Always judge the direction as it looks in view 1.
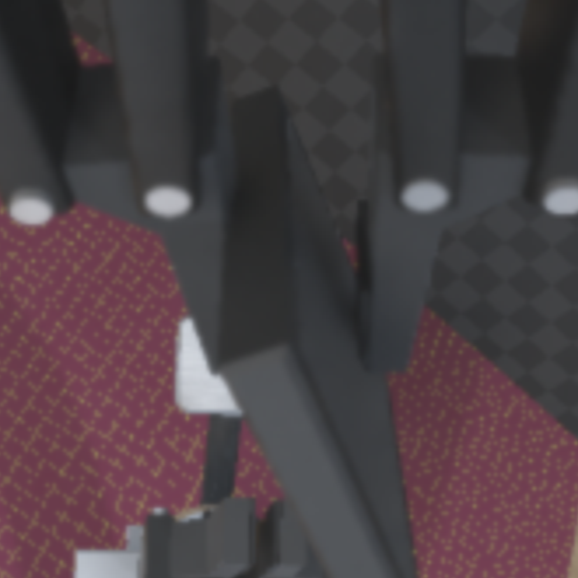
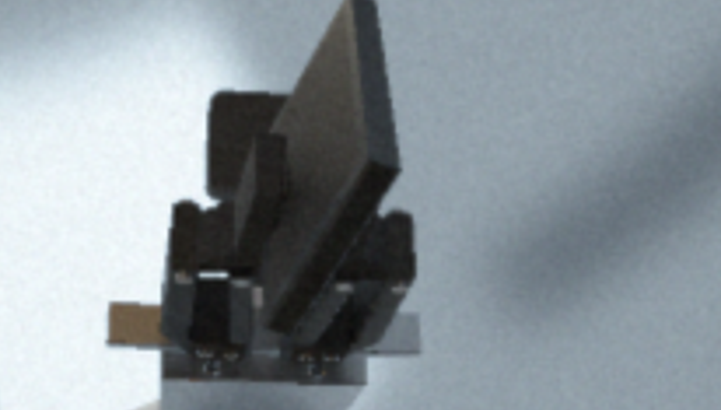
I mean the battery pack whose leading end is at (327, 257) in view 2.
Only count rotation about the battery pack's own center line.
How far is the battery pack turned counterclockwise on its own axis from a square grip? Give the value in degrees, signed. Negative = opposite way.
19
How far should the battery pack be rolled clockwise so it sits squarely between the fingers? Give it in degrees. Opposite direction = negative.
19
